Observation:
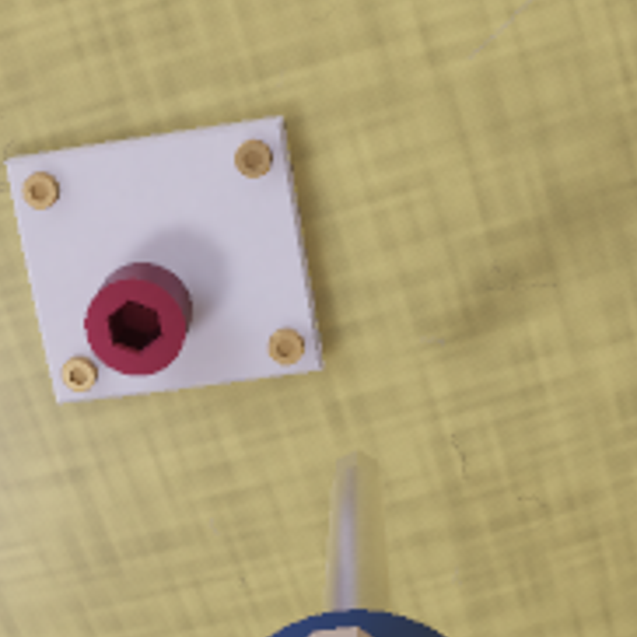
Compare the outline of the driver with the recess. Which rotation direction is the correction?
Counterclockwise
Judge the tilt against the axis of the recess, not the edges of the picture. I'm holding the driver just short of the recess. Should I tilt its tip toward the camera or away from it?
Toward the camera.
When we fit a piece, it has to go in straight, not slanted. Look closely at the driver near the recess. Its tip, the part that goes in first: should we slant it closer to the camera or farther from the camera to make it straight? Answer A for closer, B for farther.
A
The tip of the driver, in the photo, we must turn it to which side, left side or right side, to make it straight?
left
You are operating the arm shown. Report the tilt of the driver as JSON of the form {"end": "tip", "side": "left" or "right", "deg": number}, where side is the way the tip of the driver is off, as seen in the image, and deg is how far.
{"end": "tip", "side": "right", "deg": 3}
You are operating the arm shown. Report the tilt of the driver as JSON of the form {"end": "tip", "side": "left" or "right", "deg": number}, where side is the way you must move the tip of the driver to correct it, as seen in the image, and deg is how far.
{"end": "tip", "side": "left", "deg": 3}
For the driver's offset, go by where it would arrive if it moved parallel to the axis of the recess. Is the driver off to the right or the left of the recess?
It's off to the right.
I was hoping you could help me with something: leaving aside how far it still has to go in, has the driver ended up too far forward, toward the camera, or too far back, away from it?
back
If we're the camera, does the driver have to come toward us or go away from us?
toward us
